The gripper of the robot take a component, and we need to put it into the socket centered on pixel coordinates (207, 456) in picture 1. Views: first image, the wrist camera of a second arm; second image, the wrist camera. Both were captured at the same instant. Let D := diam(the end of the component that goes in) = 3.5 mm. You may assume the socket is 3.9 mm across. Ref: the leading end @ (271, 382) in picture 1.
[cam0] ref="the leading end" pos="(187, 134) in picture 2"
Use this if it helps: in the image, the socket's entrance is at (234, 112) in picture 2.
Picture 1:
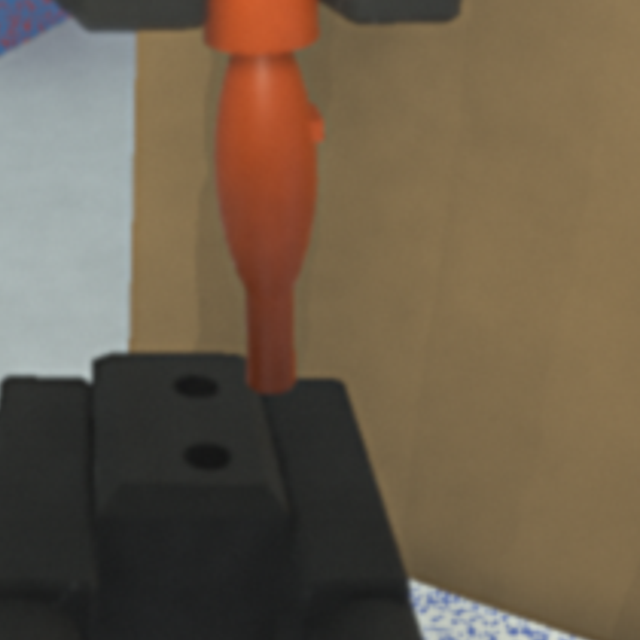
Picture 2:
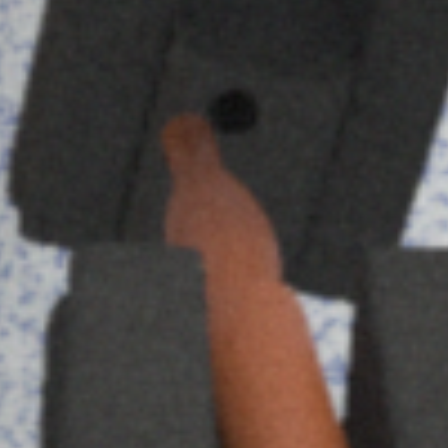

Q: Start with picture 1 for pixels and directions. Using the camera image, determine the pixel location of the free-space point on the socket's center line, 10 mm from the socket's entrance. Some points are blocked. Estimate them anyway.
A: (217, 340)
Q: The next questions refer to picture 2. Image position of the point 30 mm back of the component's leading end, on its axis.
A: (253, 361)
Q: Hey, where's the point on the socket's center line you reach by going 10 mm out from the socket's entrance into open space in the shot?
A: (241, 175)
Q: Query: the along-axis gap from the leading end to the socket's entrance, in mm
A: 7.1 mm
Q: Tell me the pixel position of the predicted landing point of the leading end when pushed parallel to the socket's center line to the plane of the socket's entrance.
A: (184, 91)
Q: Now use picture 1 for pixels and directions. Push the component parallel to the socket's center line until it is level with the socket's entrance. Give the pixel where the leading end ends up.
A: (263, 462)
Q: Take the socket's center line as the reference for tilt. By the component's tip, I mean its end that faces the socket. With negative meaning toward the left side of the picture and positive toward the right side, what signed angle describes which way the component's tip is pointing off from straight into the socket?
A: +6°
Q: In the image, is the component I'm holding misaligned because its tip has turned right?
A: Yes
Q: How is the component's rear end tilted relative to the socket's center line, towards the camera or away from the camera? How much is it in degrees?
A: towards, 2 degrees
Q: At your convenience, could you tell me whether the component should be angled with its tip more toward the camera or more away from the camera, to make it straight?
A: Toward
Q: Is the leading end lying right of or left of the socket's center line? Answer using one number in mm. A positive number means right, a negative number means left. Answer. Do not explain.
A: +4.2
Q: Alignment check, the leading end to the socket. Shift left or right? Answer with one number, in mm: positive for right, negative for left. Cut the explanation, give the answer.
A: -4.2
